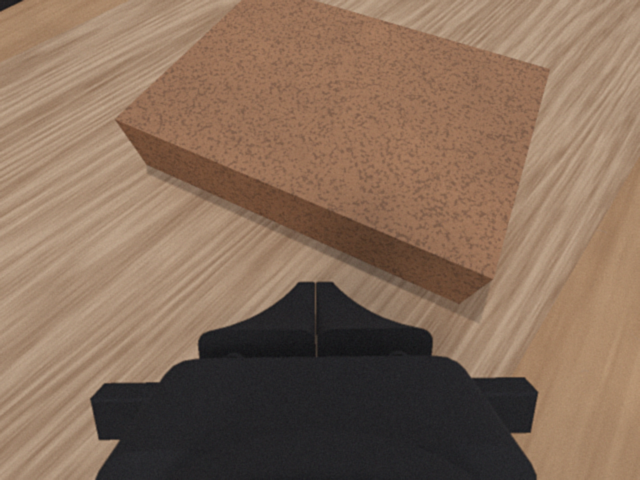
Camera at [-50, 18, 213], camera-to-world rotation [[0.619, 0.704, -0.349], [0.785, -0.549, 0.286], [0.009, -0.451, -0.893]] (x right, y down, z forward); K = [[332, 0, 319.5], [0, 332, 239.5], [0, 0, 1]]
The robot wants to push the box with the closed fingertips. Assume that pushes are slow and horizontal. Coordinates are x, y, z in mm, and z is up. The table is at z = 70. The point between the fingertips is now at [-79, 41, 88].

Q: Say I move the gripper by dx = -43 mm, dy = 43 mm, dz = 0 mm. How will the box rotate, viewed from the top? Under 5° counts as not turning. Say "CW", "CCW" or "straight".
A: straight

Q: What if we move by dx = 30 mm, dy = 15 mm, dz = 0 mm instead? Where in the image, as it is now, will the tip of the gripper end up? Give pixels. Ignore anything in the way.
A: [397, 339]

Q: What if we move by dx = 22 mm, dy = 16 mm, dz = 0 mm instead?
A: [385, 321]
